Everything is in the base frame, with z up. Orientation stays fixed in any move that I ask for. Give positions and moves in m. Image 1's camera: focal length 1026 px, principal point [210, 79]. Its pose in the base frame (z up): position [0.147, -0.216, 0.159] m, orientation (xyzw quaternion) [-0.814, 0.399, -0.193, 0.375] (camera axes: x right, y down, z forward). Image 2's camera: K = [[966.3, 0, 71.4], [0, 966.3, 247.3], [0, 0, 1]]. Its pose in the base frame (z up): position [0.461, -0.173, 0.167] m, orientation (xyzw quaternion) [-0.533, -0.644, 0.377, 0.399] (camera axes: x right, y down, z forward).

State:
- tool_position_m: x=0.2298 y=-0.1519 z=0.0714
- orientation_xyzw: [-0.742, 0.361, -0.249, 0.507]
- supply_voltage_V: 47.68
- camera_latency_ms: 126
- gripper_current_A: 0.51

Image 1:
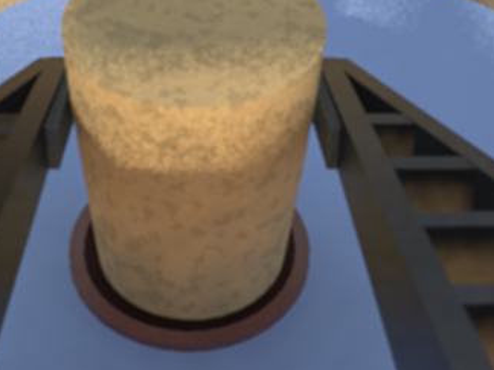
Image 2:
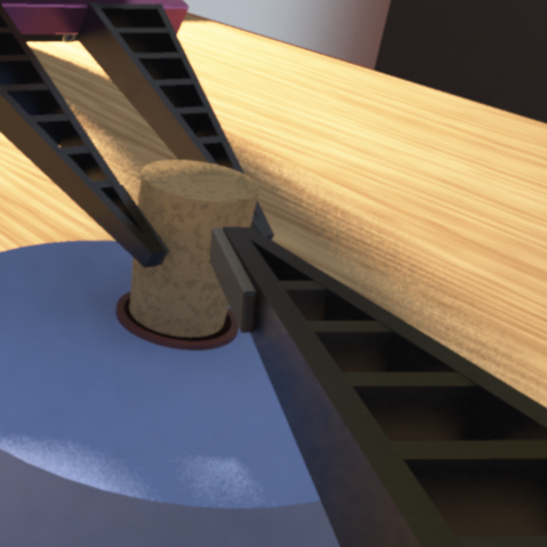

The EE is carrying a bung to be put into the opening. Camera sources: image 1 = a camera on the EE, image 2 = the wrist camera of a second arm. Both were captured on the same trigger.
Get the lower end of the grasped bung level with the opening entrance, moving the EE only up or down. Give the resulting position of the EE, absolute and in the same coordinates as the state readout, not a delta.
x=0.2298 y=-0.1519 z=0.0712
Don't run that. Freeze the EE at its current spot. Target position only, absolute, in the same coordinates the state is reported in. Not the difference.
x=0.2298 y=-0.1519 z=0.0714
